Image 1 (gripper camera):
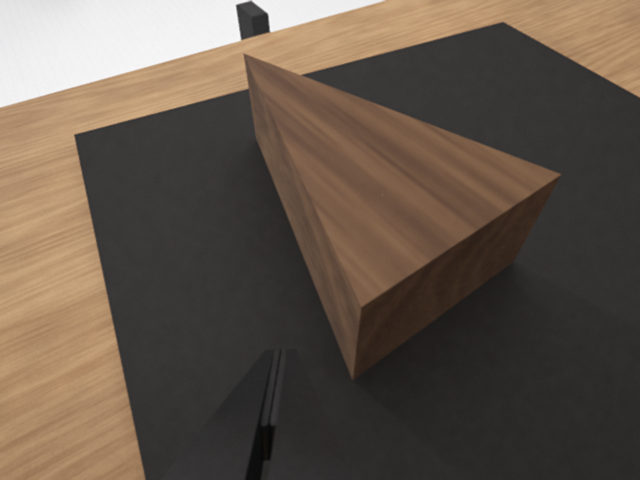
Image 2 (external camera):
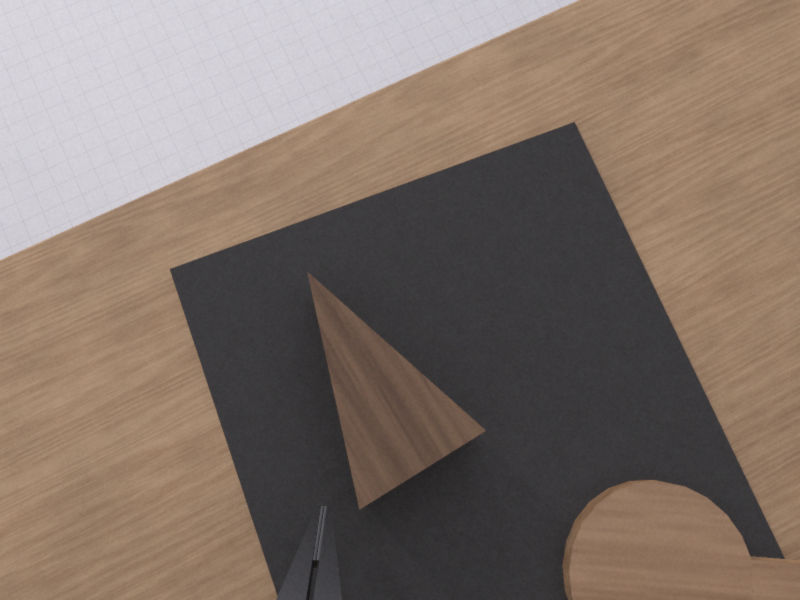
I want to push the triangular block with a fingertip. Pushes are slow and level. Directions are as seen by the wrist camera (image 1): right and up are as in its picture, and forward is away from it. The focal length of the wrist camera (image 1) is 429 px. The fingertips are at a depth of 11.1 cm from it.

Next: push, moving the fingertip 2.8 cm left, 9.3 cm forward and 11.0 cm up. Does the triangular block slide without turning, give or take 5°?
Yes.

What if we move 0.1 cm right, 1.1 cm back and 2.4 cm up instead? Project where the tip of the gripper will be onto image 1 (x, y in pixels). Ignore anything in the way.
[281, 273]

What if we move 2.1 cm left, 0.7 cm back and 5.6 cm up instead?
[194, 140]

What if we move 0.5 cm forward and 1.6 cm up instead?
[283, 295]

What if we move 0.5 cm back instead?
[280, 367]

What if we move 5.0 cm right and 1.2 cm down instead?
[474, 409]
